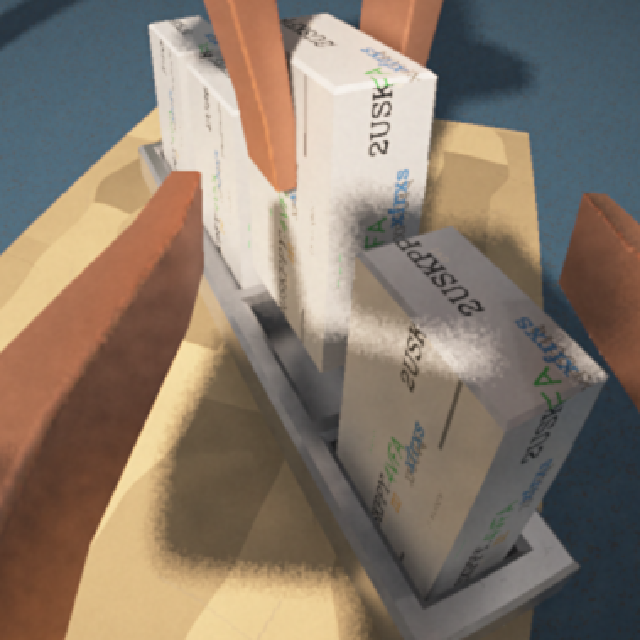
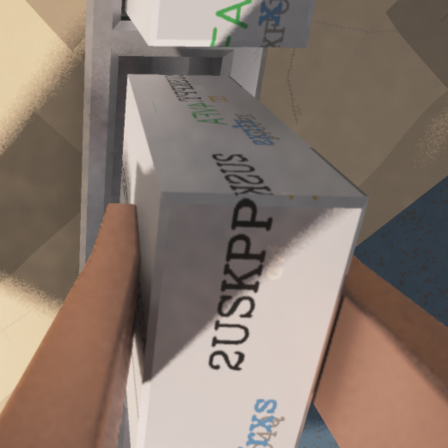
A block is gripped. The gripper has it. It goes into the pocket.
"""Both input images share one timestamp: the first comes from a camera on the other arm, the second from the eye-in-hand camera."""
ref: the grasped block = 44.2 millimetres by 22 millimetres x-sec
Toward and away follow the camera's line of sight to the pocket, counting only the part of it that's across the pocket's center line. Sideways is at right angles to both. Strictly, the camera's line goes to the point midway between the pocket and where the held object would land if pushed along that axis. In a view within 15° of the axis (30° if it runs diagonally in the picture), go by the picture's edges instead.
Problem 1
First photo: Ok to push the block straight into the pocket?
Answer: Yes. It's lined up and straight, so push it straight in.
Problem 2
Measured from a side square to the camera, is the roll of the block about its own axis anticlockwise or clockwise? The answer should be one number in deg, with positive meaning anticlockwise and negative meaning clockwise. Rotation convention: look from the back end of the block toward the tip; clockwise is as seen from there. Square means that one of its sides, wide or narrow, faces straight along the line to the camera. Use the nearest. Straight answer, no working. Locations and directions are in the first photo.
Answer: 28.1
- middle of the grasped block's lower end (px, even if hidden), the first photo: [322, 306]
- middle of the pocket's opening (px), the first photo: [320, 339]
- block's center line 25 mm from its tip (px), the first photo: [325, 229]
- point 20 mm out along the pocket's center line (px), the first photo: [322, 285]
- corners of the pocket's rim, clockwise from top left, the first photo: [248, 301], [322, 279], [400, 382], [316, 414]
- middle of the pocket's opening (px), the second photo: [162, 154]
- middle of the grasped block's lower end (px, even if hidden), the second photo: [168, 170]
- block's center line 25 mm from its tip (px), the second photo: [182, 213]
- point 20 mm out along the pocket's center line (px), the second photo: [171, 180]
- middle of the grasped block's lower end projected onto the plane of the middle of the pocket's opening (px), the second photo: [162, 154]
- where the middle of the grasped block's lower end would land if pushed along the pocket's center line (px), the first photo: [320, 340]
